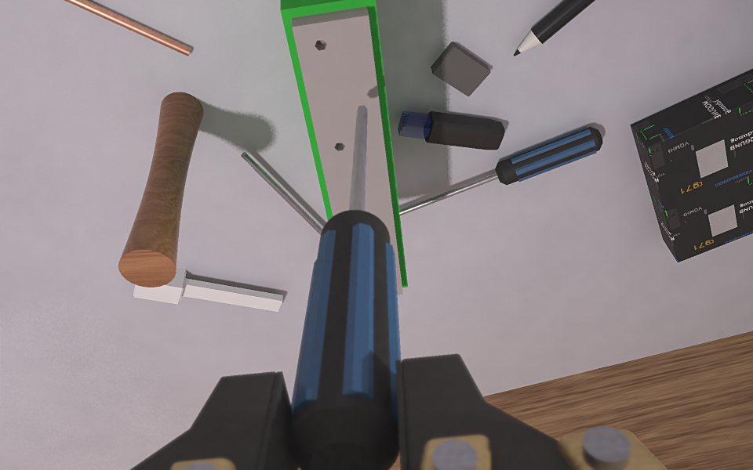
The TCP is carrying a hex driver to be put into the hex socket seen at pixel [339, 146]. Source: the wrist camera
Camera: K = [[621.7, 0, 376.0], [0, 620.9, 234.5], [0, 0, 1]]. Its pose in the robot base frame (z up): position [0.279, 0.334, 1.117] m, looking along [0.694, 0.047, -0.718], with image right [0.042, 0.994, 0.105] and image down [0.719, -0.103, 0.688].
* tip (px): (362, 109)
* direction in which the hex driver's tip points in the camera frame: [0.00, -0.48, 0.88]
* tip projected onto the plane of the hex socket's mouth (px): (359, 93)

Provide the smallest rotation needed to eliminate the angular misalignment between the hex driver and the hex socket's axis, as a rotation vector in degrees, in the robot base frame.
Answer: [-5, 15, 0]

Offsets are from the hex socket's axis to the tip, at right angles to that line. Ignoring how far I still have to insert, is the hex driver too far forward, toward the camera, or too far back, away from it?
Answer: It's too far forward.

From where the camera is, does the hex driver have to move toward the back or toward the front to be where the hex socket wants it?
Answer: back

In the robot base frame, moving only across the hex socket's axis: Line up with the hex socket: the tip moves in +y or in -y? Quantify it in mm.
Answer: 8.5 mm -y

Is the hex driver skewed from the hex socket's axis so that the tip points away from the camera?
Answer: yes

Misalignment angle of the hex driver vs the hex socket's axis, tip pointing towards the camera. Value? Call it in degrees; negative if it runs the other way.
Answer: -15

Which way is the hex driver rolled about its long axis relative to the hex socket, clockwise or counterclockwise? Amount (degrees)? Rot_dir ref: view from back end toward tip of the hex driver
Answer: Can't tell exactly from this view: somewhere between 5° clockwise and 24° counterclockwise. A closer look or another angle would help.

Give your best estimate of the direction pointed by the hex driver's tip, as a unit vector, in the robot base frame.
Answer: [0.26, 0.09, -0.96]

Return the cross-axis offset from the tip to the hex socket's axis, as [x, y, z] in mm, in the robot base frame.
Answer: [21.1, -8.5, 0.0]

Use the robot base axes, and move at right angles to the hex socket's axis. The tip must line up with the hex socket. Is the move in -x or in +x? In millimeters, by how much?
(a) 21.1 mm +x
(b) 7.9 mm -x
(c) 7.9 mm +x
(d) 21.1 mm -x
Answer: a

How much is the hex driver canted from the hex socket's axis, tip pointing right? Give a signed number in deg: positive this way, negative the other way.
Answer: +4

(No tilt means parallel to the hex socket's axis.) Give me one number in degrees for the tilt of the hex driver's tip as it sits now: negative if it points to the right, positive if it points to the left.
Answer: -4°
